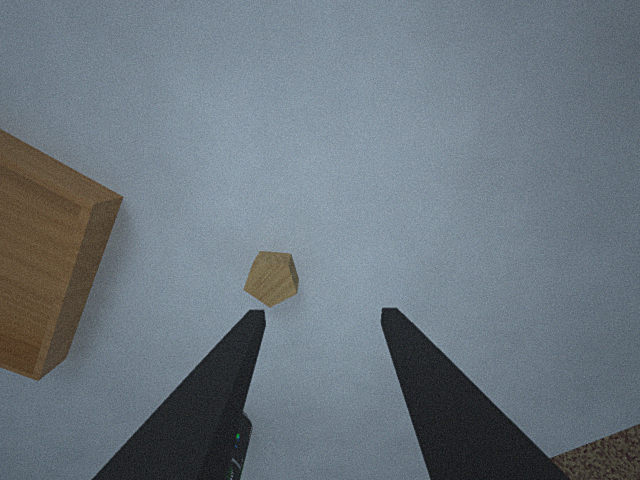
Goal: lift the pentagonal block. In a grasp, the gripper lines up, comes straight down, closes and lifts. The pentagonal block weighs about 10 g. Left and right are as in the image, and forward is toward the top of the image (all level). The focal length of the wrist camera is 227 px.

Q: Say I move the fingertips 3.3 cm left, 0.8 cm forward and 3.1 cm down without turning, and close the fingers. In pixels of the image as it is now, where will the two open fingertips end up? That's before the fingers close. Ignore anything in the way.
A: (224, 274) and (319, 273)

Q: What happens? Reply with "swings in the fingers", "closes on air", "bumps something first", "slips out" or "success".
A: closes on air

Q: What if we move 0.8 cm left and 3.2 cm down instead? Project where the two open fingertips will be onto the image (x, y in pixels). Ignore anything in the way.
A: (264, 283) and (357, 282)

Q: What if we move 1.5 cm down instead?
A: (270, 298) and (374, 297)

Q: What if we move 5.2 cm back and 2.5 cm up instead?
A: (263, 431) and (383, 430)

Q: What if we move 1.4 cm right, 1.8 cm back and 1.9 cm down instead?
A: (295, 318) and (392, 317)

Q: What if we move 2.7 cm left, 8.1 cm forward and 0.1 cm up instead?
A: (180, 155) and (335, 152)

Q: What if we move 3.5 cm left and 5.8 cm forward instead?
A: (175, 211) and (315, 209)

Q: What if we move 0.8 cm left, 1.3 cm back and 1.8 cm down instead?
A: (261, 313) and (359, 311)
